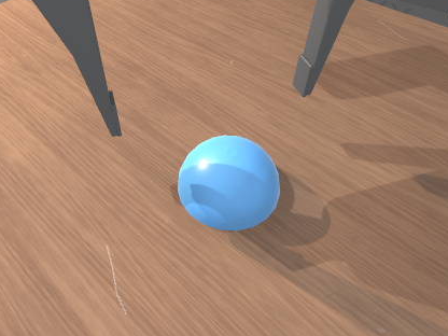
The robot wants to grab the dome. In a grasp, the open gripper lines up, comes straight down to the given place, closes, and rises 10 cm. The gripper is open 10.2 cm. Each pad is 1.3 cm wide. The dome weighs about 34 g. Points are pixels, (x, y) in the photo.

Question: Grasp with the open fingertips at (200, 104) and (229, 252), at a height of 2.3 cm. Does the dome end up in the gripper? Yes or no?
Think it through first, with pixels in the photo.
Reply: Way in: clear.
The fingers overlap it by 0.7 cm from their tips.
They meet a corner or a slope.
That's too steep for friction to hold.
Answer: No
